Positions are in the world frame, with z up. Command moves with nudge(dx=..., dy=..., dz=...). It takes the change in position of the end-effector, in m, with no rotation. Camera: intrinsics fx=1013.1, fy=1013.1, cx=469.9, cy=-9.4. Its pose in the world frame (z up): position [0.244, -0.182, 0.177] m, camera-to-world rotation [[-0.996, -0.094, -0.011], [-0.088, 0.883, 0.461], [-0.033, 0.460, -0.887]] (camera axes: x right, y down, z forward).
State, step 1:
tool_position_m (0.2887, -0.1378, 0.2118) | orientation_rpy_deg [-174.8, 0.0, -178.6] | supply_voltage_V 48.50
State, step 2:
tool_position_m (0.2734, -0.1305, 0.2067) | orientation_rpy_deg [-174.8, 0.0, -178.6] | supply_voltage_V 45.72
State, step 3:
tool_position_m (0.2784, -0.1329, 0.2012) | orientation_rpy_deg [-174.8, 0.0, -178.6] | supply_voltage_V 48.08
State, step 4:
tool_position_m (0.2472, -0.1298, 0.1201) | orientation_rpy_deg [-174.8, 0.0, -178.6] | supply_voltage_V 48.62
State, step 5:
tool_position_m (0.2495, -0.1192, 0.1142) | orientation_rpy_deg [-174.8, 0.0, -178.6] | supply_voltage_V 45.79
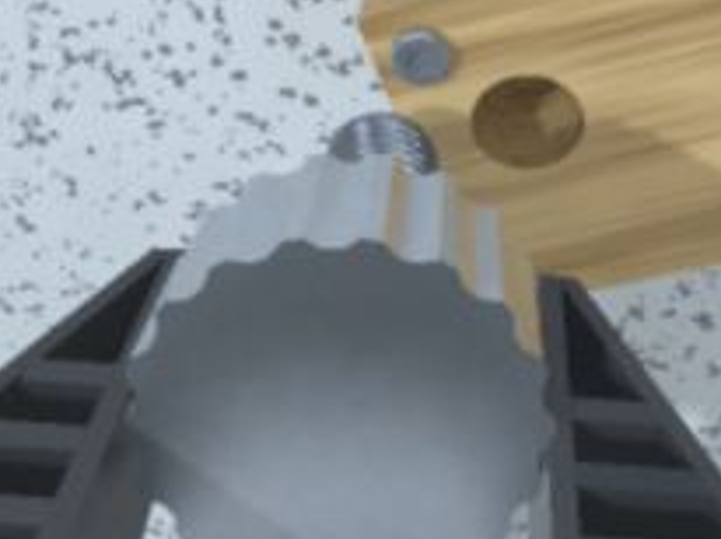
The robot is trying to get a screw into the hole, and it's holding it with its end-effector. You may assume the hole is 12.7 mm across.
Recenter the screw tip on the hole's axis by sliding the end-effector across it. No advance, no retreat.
nudge(dx=-0.0150, dy=-0.0003, dz=0.0000)
